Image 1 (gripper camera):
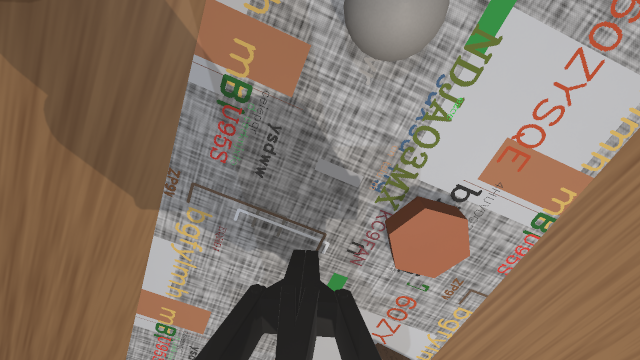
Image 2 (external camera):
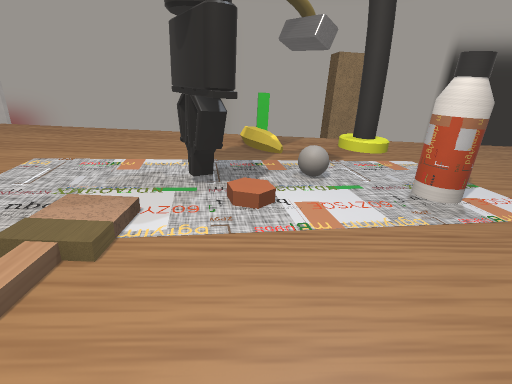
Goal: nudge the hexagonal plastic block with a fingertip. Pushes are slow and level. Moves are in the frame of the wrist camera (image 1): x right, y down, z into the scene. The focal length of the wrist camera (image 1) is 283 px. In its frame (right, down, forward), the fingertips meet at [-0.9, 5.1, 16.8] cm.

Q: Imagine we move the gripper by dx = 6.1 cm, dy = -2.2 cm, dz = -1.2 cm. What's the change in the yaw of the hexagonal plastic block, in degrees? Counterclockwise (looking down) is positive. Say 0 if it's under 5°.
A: -16
